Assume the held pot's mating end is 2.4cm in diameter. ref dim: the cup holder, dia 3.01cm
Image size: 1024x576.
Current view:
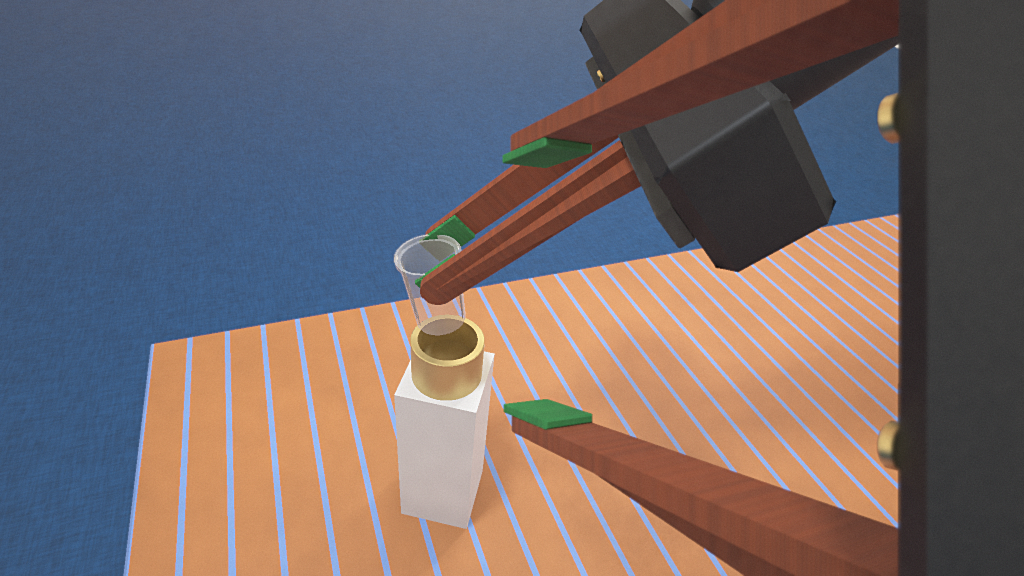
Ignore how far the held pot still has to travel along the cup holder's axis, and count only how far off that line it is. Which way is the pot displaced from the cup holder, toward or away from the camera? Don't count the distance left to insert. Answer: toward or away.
away
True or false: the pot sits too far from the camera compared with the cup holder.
True
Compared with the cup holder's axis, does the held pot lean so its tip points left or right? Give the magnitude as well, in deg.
Right, 9°
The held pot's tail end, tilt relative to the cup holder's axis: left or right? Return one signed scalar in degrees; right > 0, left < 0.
-9
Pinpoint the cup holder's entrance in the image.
(447, 338)
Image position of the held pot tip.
(441, 317)
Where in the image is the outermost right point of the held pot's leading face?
(465, 315)
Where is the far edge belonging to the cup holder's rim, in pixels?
(448, 318)
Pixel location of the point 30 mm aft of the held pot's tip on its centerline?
(431, 270)
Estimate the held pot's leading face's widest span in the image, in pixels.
49 px
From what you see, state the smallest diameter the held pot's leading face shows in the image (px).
33 px
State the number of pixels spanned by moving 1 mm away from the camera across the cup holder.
1.4
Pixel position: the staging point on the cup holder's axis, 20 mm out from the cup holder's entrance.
(448, 308)
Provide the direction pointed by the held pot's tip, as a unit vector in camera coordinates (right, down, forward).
[0.07, 0.76, 0.65]
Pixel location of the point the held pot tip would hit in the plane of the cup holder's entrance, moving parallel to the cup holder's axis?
(440, 335)
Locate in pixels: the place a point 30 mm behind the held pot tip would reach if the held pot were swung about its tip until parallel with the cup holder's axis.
(442, 269)
